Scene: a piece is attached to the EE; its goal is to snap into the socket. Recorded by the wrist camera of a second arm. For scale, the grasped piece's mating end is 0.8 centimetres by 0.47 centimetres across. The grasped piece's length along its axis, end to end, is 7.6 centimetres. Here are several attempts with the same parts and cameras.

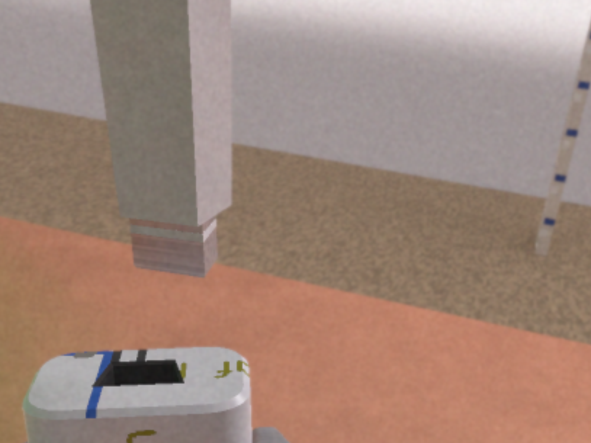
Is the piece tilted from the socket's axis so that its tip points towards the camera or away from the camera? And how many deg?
3 deg away
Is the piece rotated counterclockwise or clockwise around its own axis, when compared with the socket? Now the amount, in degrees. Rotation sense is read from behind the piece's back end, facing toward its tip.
26 deg clockwise
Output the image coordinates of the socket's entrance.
(140, 372)
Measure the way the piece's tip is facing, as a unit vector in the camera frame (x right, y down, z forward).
[0.02, 0.90, 0.44]

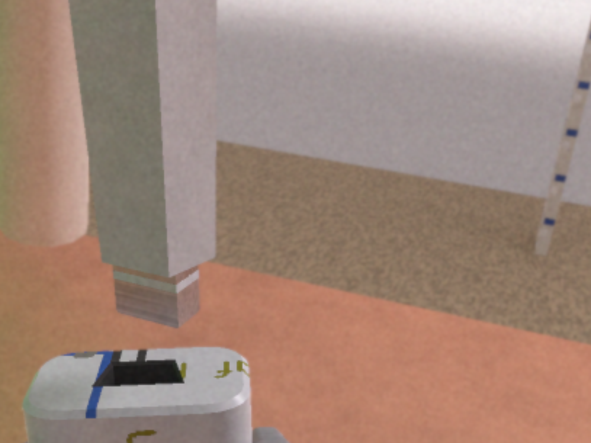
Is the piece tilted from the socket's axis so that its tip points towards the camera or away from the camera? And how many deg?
0 deg
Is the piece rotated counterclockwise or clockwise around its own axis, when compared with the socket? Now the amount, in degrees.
36 deg clockwise
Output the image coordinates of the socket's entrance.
(140, 372)
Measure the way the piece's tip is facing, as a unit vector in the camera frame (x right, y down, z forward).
[0.01, 0.92, 0.39]

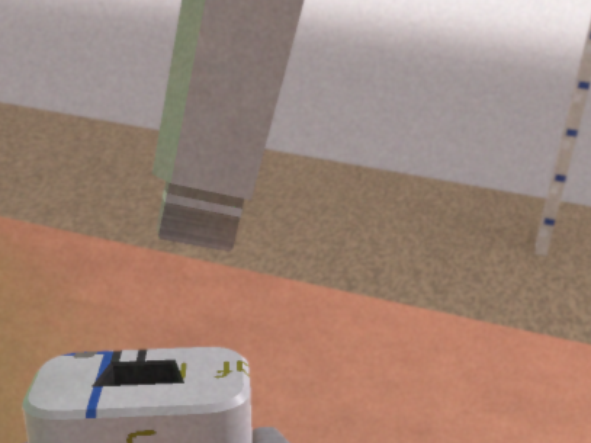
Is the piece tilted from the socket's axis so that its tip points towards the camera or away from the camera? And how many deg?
8 deg towards
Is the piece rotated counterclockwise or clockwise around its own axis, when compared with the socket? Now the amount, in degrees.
19 deg counterclockwise
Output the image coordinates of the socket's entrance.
(140, 372)
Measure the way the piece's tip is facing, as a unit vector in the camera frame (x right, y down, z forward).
[-0.23, 0.95, 0.22]

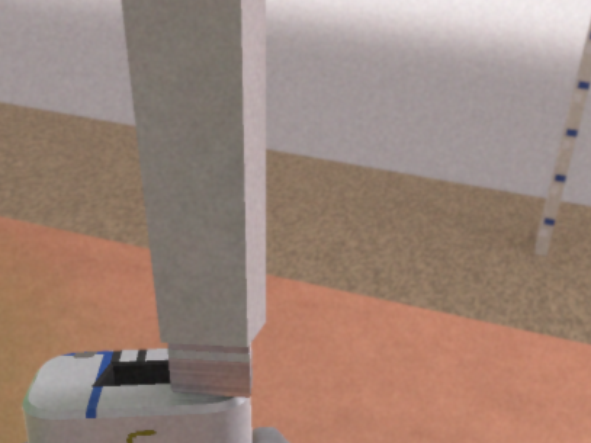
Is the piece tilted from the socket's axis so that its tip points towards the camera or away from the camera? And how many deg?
4 deg towards
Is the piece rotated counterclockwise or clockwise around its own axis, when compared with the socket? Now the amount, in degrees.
16 deg clockwise
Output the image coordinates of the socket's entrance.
(140, 372)
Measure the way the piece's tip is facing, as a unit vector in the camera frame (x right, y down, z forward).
[0.03, 0.94, 0.33]

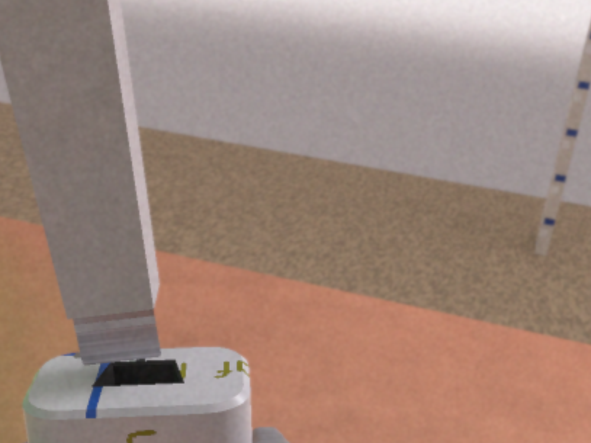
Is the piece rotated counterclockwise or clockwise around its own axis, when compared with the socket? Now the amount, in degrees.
0 deg
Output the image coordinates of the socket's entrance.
(140, 372)
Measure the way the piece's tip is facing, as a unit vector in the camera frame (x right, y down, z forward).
[0.11, 0.91, 0.39]

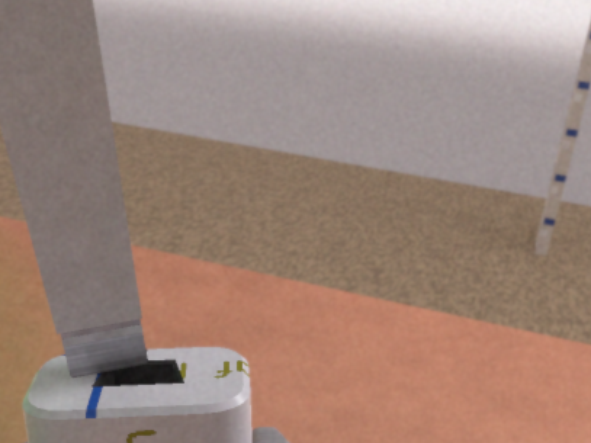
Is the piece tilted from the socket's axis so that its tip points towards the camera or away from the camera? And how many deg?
1 deg away
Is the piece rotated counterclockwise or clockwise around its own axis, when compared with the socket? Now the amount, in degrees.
9 deg counterclockwise
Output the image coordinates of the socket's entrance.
(140, 372)
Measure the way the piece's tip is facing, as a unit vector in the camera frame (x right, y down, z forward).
[0.11, 0.90, 0.42]

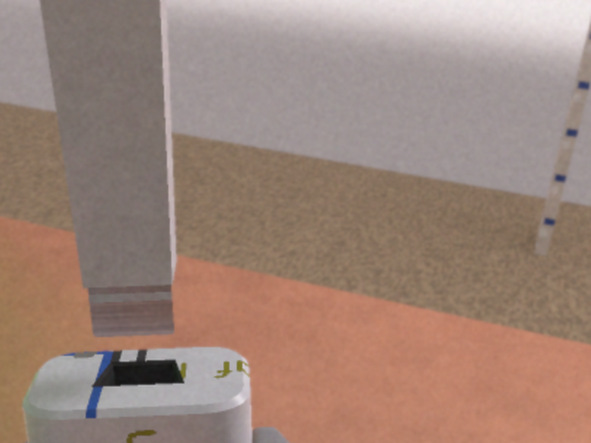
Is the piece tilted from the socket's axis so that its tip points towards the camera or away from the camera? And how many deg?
0 deg
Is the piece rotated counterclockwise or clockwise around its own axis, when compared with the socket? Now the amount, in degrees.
0 deg
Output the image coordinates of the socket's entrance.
(140, 372)
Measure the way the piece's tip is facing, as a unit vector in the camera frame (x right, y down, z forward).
[0.03, 0.92, 0.39]

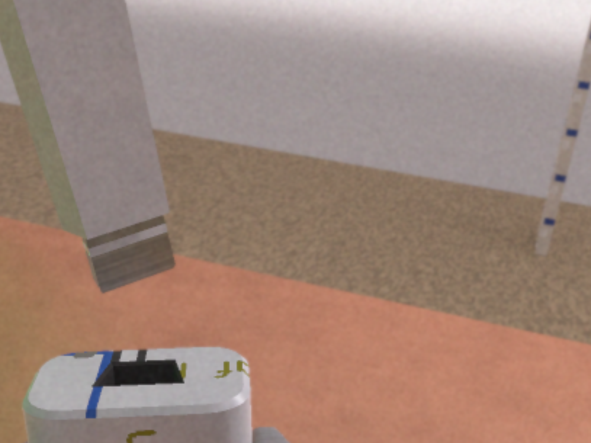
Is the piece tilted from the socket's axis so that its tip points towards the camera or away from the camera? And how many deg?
3 deg towards
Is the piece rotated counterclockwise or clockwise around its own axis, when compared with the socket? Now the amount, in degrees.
29 deg counterclockwise
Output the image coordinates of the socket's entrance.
(140, 372)
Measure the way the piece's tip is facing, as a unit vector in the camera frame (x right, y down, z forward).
[0.20, 0.91, 0.36]
